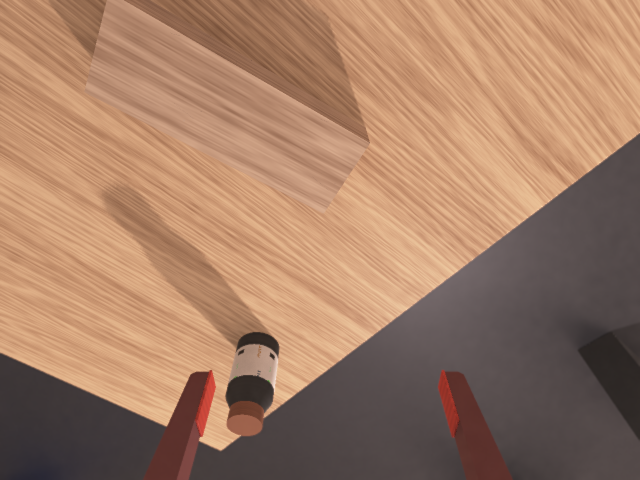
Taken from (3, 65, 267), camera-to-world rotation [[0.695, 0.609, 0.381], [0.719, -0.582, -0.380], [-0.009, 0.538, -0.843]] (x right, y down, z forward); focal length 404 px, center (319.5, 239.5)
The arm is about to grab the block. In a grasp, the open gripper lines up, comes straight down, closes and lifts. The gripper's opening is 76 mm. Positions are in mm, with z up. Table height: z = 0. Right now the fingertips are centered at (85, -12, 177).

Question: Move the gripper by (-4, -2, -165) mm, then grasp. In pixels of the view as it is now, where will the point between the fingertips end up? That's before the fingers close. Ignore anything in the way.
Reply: (318, 175)

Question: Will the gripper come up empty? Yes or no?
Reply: Yes
